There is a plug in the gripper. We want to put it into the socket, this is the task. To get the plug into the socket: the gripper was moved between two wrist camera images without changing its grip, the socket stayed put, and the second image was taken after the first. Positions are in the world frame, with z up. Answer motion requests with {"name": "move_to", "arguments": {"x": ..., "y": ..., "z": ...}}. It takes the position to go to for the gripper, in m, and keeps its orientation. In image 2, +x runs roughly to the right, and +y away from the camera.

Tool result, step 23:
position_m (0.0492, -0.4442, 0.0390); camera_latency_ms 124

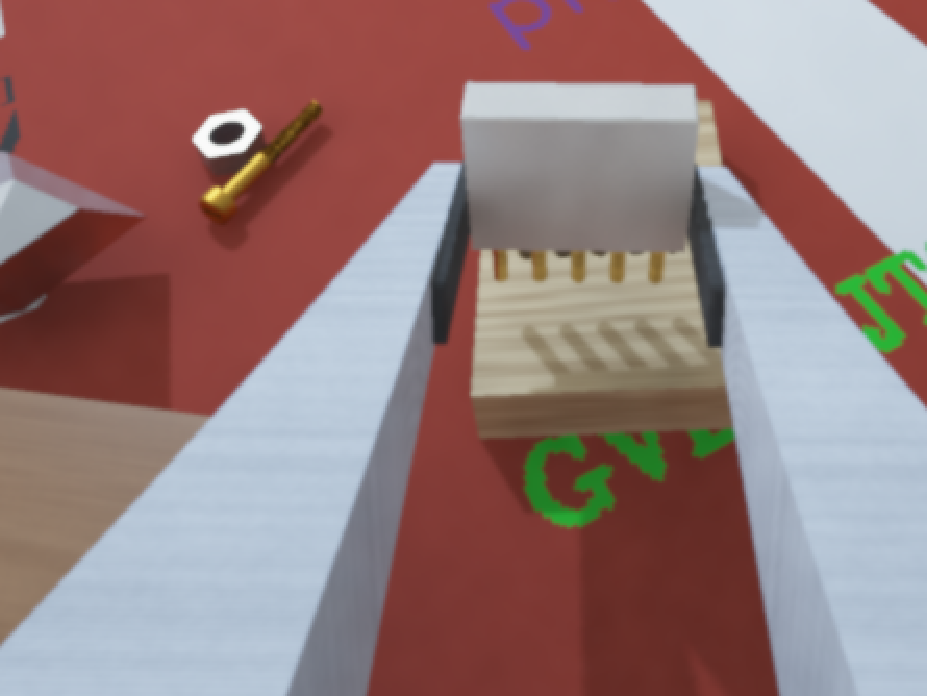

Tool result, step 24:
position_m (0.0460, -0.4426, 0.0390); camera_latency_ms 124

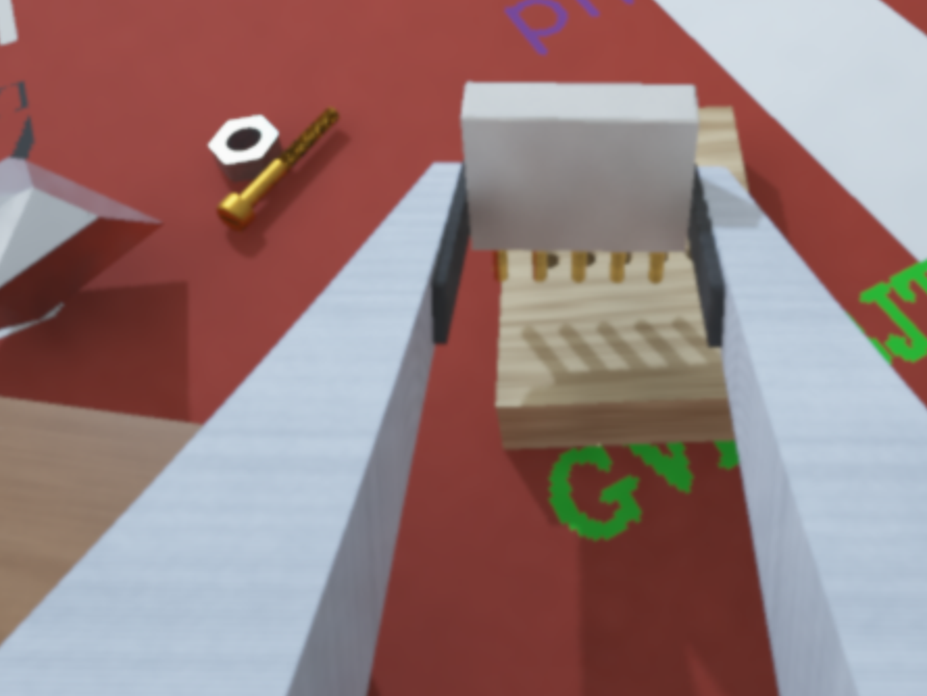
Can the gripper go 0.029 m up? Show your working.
Now at (0.0460, -0.4426, 0.0390)
Move by (0.0000, 0.0000, 0.0290)
x: 0.0460 + 0.0000 = 0.0460
y: -0.4426 + 0.0000 = -0.4426
z: 0.0390 + 0.0290 = 0.0680
Answer: {"name": "move_to", "arguments": {"x": 0.0460, "y": -0.4426, "z": 0.0680}}

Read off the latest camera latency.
124 ms

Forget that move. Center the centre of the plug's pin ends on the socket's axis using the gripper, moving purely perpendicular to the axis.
{"name": "move_to", "arguments": {"x": 0.0522, "y": -0.4358, "z": 0.0390}}
